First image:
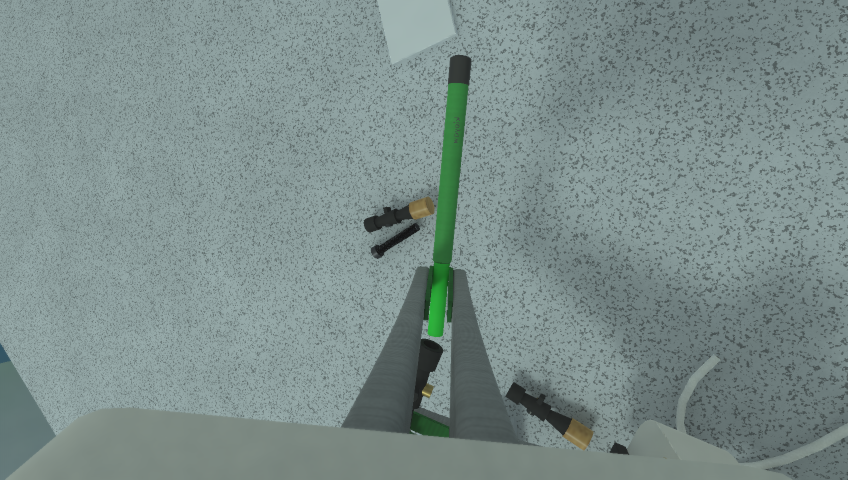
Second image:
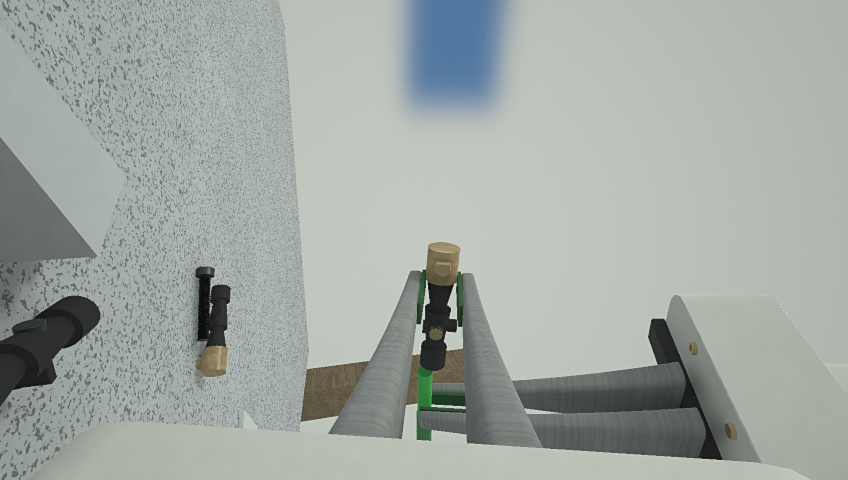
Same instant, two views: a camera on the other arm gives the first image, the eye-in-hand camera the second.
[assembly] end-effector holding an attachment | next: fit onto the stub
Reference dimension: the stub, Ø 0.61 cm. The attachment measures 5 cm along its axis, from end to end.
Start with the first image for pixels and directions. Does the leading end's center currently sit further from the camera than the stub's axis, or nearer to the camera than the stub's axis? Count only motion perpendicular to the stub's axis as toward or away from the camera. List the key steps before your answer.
The first image: leading end at [431, 345], stub at [435, 333]
The second image: leading end at [432, 363], stub at [425, 370]
Let g be the gap along the axis, d the offset away from the first image's camera, and s the offset to the right in the first image
s ≈ -1.1 mm
In the first image it looks 4.3 mm out along the axis: 0.93 g - 0.37 d = 4.3
In the second image it looks 2.8 mm across the axis (right is positive): -0.99 d - 0.15 s = 2.8
Solving: g = 3.6 mm, d = -2.7 mm
Final answer: Nearer
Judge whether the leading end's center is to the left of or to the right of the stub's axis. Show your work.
Leading end at [431, 345], stub at [435, 333]
Gap along the axis ≈ 3.6 mm
Pushed straight on, it lands at [432, 336]
Its miss has a component of 2.8 px to the left
Scale that way ≈ 2.57 px/mm
Offset = 2.8 / 2.57 = 1.1 mm
Final answer: Left
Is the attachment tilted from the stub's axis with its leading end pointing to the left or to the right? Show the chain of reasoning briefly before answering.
Leading end at [431, 345]
10 mm back along its center line: [421, 367]
If it were straight, that would be at [429, 369]
The difference has a component of 7.4 px to the left
At about 2.56 px/mm, that's 7.4 / 2.56 = 2.9 mm
Its tail end leans asin(2.9 / 10) = 17° that way, so its leading end points to the right
Final answer: Right
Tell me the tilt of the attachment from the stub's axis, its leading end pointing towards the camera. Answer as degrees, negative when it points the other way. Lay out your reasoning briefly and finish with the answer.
Leading end at [431, 345]
10 mm back along its center line: [421, 367]
If it were straight, that would be at [429, 369]
The difference has a component of 0.3 px nearer to the camera
At about 1.2 px/mm, that's 0.3 / 1.2 = 0.2 mm
Its tail end leans asin(0.2 / 10) = 1° that way, so its leading end points further from the camera
Final answer: -1
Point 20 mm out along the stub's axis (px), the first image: [430, 381]
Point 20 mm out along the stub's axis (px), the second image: [425, 336]
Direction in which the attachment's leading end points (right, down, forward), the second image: [-0.08, 0.95, 0.30]
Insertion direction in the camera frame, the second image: [-0.01, 0.83, 0.56]
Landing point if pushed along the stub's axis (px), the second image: [432, 369]
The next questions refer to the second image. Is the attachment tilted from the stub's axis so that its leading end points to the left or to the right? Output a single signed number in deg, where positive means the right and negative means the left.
-4
